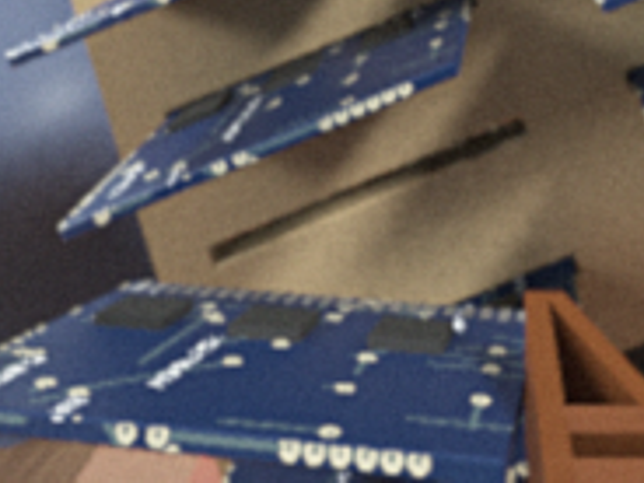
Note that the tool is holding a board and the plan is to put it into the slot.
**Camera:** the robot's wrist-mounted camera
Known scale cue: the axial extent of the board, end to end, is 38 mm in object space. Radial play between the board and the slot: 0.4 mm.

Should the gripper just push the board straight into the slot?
Not yet. Tilt the board's back end 10 deg right and 14 deg away from the camera, pivoting on its leading end. Turn it 23 deg counterclockwise, as seen from its back end. Then slide it straight in.

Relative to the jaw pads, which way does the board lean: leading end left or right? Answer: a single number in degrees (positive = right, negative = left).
8

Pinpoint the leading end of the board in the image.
[329, 304]

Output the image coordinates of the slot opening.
[368, 191]

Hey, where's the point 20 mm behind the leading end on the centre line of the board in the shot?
[268, 362]

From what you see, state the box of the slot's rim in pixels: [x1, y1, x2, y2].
[210, 118, 526, 265]

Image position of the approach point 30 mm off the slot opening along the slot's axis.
[324, 322]

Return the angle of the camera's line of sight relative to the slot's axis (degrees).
25

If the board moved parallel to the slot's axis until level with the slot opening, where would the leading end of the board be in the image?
[367, 191]

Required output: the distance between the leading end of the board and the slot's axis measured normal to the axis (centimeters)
0.01

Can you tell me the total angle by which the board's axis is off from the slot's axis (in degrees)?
17
